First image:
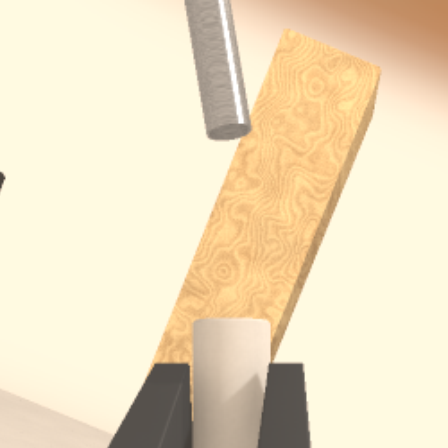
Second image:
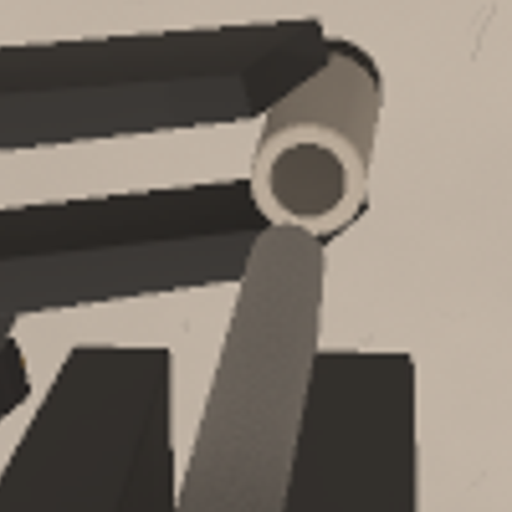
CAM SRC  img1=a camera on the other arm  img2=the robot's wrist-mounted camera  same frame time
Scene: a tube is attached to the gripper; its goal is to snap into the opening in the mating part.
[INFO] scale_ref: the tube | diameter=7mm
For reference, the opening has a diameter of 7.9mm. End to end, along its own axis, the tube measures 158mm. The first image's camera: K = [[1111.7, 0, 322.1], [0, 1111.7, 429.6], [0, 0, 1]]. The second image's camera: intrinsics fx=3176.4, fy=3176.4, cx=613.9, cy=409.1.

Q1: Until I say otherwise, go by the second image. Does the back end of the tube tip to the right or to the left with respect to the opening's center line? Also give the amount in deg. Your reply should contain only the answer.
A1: 0°
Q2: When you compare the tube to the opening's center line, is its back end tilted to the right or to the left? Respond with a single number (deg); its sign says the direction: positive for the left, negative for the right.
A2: 0
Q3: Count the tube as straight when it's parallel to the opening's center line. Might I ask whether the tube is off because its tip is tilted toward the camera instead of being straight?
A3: No
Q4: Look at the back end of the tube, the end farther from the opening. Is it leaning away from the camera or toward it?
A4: Toward it
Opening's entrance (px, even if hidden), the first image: x=231, y=320
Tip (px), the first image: x=229, y=132
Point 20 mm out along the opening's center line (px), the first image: x=231, y=189
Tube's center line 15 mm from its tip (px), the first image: x=213, y=38
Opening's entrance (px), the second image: x=307, y=180
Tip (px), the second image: x=287, y=260
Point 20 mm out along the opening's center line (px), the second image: x=294, y=236
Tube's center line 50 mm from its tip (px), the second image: x=273, y=332
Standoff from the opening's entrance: 28.7 mm
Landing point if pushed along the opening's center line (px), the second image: x=307, y=177
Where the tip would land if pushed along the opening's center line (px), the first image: x=229, y=320
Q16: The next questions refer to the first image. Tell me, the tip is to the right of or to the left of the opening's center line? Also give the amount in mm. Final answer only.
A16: Left, 0.3 mm
